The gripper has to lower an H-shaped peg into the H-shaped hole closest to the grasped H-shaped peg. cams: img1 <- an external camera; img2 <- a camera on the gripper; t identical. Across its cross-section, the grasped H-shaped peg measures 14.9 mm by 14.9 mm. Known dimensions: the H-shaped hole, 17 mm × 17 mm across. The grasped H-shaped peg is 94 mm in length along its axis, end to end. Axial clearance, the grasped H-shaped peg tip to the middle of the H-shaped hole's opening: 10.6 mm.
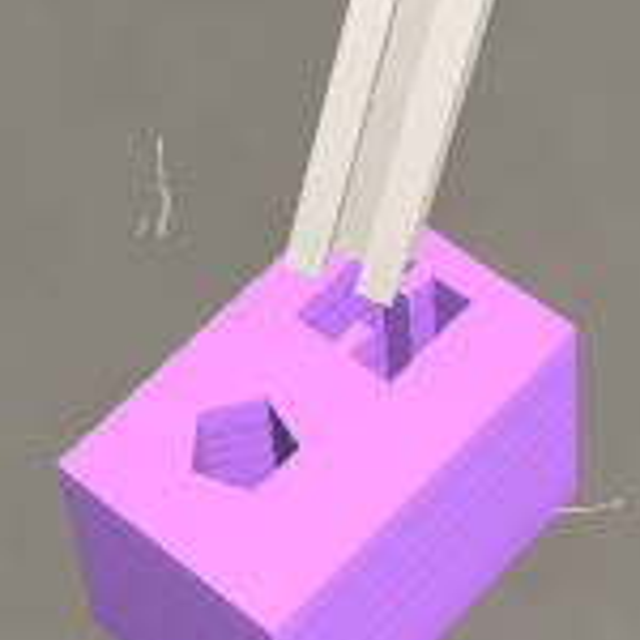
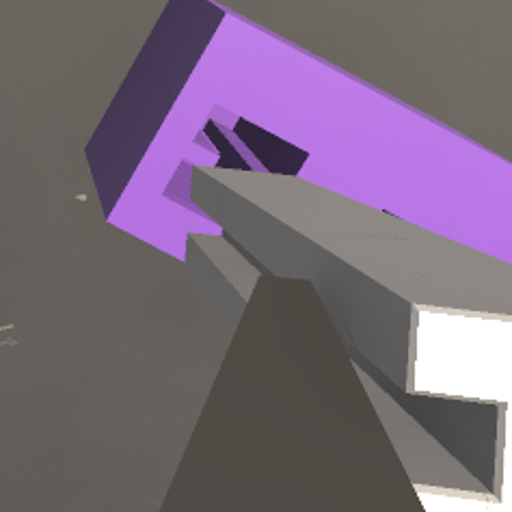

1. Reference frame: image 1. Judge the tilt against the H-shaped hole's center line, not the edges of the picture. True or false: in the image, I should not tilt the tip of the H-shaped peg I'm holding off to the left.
True
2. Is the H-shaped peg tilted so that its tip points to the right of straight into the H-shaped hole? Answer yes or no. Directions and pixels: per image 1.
no
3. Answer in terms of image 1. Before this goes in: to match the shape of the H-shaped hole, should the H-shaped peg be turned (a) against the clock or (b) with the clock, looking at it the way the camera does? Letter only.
b
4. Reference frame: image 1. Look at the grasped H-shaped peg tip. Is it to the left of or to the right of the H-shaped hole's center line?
left
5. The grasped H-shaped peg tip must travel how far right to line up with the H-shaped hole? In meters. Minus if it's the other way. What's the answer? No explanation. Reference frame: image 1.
0.0030
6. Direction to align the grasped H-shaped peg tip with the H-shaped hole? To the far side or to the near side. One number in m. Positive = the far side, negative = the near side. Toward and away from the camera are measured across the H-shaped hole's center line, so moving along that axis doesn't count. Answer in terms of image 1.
-0.0028
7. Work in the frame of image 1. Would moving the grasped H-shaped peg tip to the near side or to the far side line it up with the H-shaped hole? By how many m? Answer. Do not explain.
0.0028 m to the near side
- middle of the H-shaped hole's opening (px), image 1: (382, 308)
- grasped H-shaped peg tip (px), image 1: (354, 246)
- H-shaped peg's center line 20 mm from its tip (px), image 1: (381, 151)
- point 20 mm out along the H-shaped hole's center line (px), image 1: (375, 218)
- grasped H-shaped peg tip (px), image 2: (239, 220)
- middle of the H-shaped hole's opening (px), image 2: (235, 174)
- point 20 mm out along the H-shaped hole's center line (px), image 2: (269, 219)
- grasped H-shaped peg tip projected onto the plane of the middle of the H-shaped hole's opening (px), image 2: (223, 197)
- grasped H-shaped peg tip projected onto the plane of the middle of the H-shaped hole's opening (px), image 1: (359, 293)
